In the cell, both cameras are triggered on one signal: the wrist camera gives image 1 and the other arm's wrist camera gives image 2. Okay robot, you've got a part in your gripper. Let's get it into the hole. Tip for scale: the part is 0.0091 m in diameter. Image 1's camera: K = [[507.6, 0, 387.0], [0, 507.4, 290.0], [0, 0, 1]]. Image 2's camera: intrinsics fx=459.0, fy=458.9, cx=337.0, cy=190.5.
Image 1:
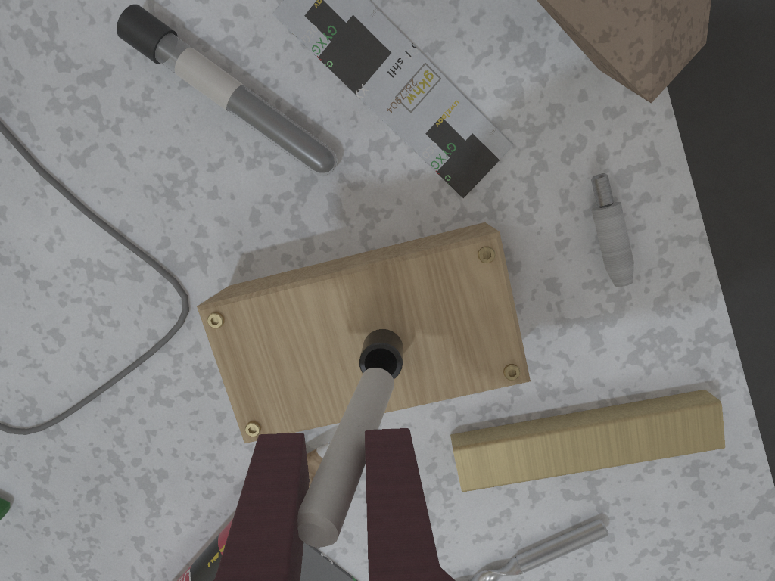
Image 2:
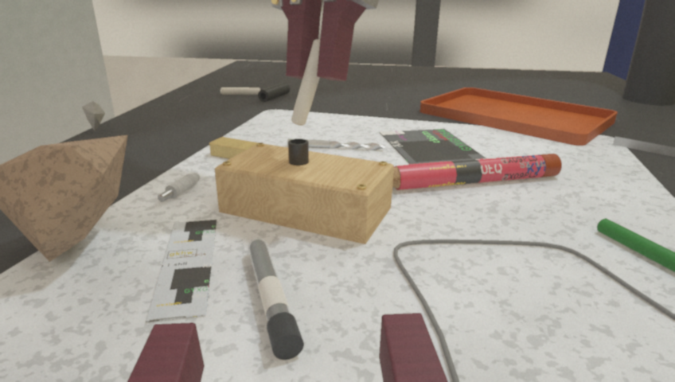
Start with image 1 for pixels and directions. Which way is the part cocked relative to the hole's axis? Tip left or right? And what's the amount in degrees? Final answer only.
right, 10 degrees
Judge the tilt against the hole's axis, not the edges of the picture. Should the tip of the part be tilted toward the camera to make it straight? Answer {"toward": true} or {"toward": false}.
{"toward": false}
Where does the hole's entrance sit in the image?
(380, 363)
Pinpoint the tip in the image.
(379, 378)
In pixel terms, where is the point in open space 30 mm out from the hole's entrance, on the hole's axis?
(374, 410)
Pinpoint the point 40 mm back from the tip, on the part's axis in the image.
(329, 495)
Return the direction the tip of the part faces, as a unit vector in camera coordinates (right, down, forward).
[0.24, -0.44, 0.87]
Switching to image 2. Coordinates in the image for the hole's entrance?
(298, 141)
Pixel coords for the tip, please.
(297, 123)
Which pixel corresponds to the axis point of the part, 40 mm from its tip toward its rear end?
(317, 57)
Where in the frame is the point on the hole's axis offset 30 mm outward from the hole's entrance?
(296, 92)
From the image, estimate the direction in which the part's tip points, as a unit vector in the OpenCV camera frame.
[-0.31, 0.89, 0.33]
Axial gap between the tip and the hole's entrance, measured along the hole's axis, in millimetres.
11.0 mm
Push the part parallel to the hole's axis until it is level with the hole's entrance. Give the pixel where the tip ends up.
(298, 141)
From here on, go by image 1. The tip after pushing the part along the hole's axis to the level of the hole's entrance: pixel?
(381, 363)
